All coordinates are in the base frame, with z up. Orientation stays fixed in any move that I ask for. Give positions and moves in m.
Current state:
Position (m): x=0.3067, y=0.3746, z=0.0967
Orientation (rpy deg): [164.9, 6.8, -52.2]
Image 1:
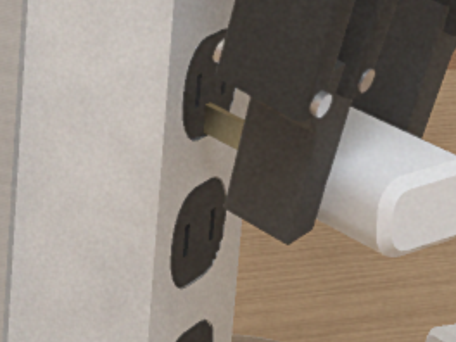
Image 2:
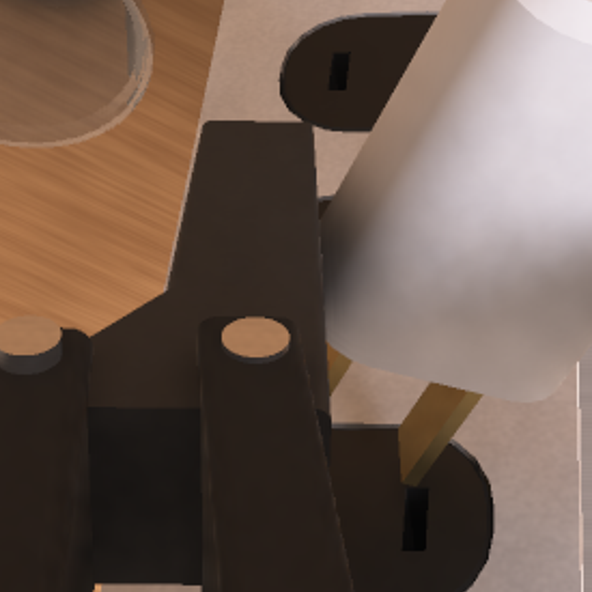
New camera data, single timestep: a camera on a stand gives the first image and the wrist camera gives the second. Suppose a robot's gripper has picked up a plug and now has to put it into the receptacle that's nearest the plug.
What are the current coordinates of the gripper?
x=0.3067, y=0.3746, z=0.0967
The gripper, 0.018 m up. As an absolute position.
x=0.3067, y=0.3746, z=0.1147
